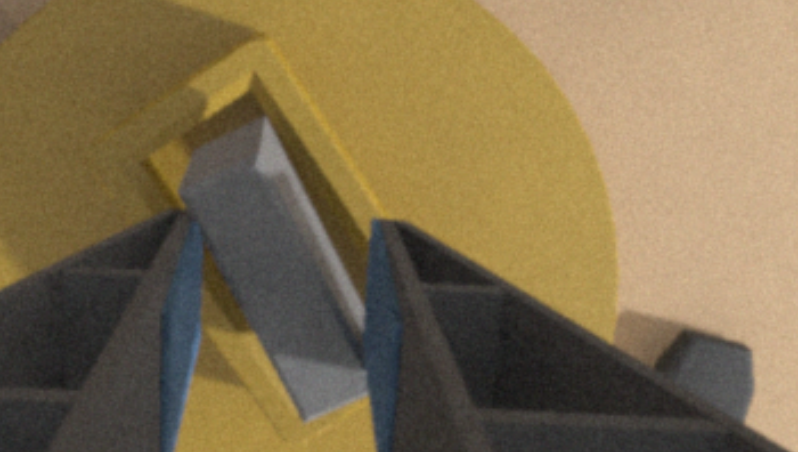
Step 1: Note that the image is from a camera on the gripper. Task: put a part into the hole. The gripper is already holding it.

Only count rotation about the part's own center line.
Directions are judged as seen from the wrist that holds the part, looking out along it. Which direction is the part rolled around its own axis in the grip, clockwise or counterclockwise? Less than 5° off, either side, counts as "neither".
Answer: counterclockwise
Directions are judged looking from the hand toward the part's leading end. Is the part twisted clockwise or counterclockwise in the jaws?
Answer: counterclockwise
